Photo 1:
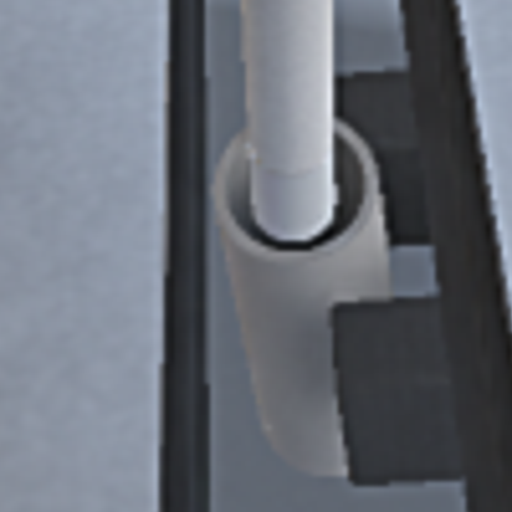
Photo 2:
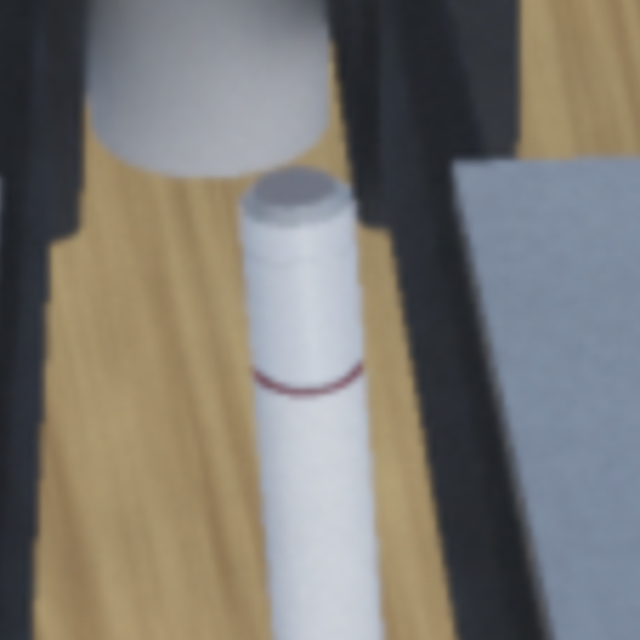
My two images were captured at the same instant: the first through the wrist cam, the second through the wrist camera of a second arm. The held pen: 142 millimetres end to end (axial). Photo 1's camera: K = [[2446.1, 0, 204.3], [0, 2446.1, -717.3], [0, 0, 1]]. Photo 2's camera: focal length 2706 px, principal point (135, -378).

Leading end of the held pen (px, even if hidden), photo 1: (293, 207)
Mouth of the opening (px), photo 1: (295, 185)
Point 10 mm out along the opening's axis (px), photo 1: (286, 131)
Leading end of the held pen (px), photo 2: (294, 186)
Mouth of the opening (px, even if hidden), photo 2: (209, 113)
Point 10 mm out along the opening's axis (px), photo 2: (213, 237)
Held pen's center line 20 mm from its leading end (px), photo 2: (313, 438)
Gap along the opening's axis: 6 mm
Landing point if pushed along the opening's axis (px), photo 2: (293, 110)
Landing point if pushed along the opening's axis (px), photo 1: (298, 239)
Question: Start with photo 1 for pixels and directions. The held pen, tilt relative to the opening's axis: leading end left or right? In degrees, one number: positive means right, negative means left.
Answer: -4
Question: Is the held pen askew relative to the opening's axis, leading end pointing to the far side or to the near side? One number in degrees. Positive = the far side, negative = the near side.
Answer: 3
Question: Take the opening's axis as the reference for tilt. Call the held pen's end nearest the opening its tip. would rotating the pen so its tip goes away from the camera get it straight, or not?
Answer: no
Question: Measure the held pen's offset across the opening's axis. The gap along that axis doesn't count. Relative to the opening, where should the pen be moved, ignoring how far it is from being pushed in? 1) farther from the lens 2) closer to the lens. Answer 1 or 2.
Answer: 1
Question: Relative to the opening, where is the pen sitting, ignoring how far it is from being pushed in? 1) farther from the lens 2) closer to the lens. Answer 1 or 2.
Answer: 2
